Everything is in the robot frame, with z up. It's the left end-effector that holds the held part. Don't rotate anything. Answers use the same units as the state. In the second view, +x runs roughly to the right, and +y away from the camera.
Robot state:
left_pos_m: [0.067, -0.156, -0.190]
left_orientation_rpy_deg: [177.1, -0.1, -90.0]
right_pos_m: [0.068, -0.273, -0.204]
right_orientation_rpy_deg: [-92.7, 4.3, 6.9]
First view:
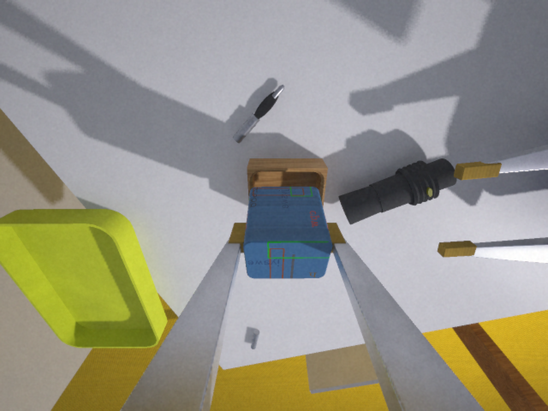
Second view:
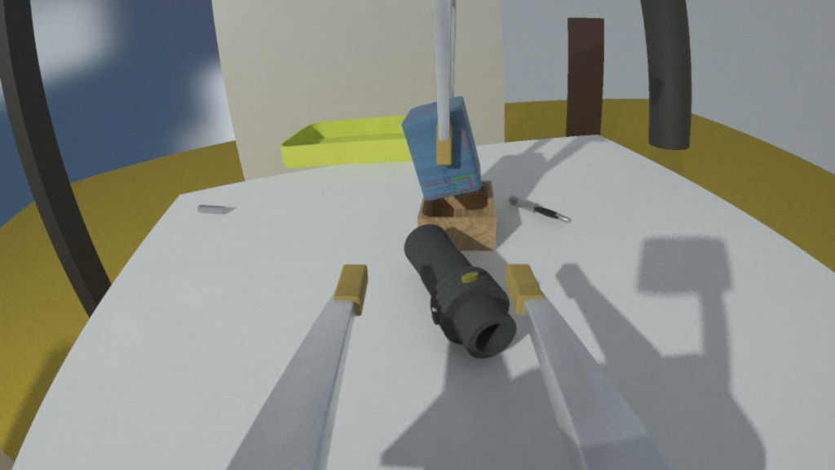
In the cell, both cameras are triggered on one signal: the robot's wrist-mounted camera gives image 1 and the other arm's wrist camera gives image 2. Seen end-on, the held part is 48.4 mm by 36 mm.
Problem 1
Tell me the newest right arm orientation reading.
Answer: [-92.7, 4.3, 6.9]
